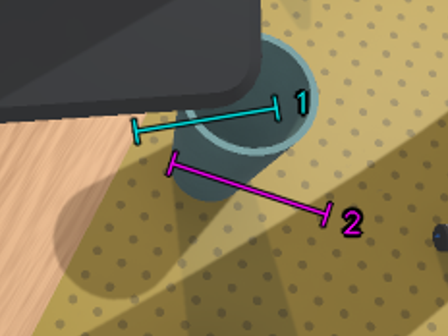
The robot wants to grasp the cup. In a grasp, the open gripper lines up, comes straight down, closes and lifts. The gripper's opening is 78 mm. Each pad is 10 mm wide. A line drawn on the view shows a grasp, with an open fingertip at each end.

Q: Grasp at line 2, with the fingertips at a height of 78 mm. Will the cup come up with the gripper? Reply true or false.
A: false
